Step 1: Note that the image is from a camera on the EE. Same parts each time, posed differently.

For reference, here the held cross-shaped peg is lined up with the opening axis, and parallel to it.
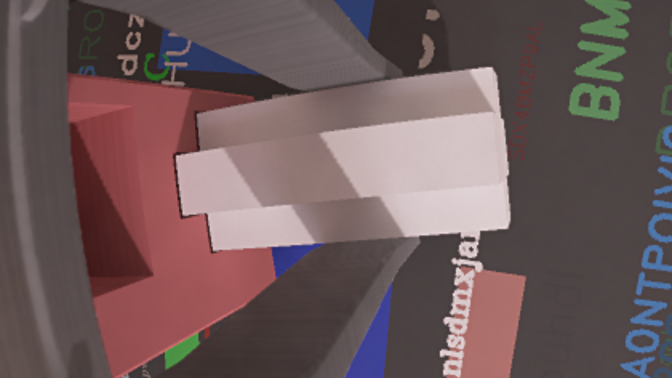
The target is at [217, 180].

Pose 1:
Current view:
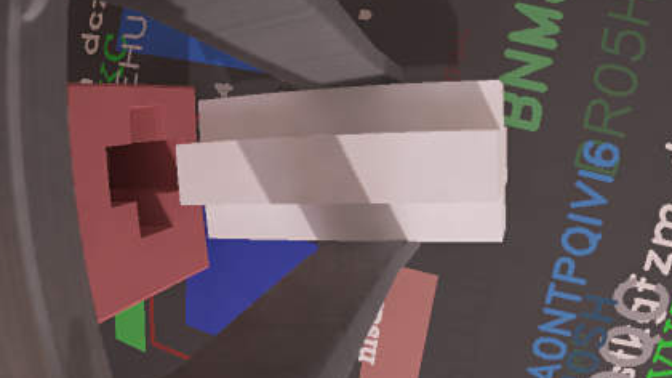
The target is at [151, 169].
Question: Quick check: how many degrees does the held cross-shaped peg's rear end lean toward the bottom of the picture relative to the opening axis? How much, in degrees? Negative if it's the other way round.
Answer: 0
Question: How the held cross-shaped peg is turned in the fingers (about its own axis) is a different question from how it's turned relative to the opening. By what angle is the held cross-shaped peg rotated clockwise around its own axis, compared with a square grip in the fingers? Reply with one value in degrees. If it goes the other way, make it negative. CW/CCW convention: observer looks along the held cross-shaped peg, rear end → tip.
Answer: -3
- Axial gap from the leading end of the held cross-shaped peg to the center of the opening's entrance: 29.0 mm

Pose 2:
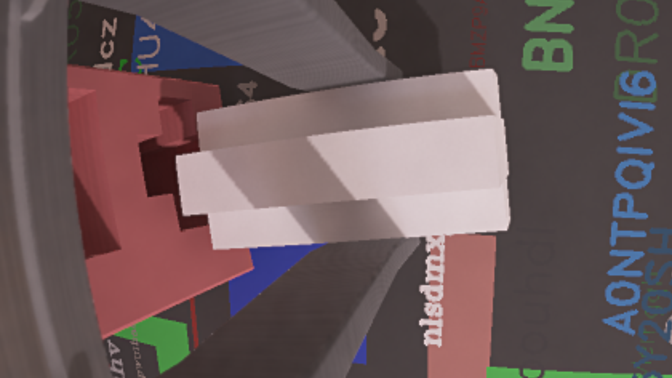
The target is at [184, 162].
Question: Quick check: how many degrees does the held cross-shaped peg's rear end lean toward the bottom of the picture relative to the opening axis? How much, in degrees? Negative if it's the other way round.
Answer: 6
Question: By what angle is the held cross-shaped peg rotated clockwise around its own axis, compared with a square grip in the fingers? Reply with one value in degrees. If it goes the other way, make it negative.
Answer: -1
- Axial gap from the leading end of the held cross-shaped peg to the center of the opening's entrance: 12.8 mm

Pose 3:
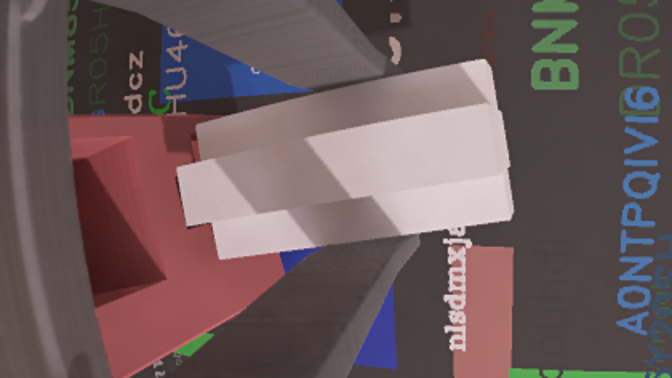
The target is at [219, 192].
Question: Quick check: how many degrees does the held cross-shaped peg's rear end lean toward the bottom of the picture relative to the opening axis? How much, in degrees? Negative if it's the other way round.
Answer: 4
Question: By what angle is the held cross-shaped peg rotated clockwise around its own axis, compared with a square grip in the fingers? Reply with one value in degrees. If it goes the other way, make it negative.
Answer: -1
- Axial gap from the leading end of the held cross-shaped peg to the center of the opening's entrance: 13.1 mm

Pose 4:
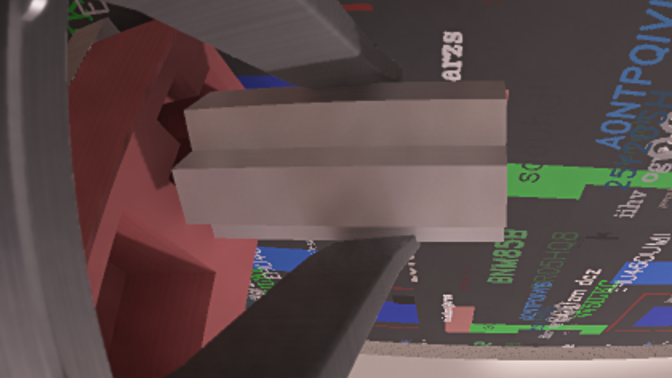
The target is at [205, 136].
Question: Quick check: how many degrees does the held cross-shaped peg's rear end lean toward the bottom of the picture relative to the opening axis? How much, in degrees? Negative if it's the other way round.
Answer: 6
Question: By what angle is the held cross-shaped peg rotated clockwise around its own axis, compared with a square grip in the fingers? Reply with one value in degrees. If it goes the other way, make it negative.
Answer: -23
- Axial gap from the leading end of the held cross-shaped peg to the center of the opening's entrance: 4.8 mm

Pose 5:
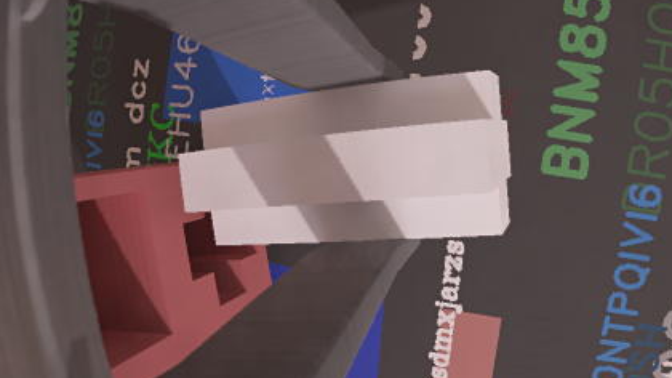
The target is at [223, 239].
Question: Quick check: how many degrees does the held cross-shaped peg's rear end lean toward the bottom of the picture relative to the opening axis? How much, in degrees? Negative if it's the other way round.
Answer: 1
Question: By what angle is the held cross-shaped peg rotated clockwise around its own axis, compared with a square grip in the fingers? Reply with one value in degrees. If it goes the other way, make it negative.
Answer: -2
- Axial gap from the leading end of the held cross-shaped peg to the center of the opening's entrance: 12.2 mm
